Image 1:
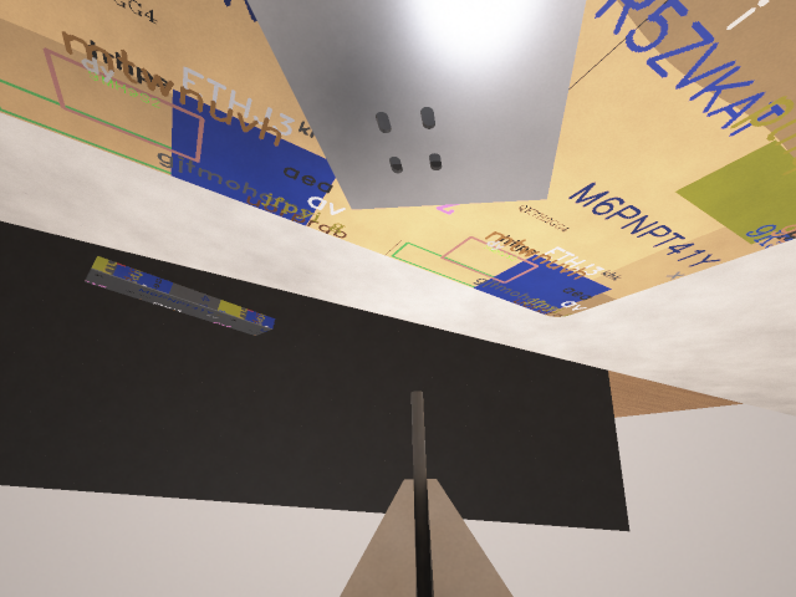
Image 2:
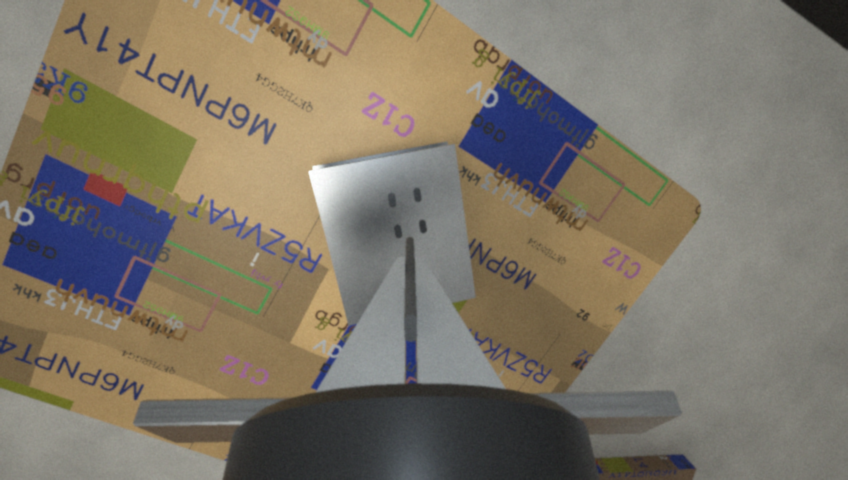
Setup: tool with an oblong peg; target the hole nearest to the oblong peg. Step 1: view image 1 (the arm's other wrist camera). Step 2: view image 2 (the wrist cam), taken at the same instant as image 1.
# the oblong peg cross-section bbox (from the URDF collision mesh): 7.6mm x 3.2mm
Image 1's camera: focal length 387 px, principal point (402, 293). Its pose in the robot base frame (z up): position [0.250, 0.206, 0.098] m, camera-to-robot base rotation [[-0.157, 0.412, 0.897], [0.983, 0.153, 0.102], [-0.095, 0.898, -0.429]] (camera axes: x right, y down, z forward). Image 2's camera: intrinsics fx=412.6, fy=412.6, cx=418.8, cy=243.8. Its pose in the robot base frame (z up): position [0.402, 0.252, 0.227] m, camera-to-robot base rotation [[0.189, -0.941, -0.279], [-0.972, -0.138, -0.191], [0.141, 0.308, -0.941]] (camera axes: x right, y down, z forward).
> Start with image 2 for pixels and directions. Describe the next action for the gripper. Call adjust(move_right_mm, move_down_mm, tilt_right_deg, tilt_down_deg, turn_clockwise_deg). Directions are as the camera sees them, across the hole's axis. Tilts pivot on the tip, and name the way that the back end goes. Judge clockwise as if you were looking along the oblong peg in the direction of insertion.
adjust(-0.1, -0.2, 7, -1, -9)
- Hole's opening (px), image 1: (435, 162)
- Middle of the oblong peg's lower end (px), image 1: (416, 394)
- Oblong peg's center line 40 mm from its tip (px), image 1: (423, 571)
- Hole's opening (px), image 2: (392, 200)
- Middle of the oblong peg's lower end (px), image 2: (409, 246)
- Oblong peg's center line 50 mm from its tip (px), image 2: (410, 308)
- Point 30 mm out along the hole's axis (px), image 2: (396, 212)
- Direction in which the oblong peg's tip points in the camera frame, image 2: [-0.02, -0.33, 0.94]
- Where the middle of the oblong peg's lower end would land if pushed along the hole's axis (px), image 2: (392, 200)
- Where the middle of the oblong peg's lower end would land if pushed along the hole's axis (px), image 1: (435, 161)
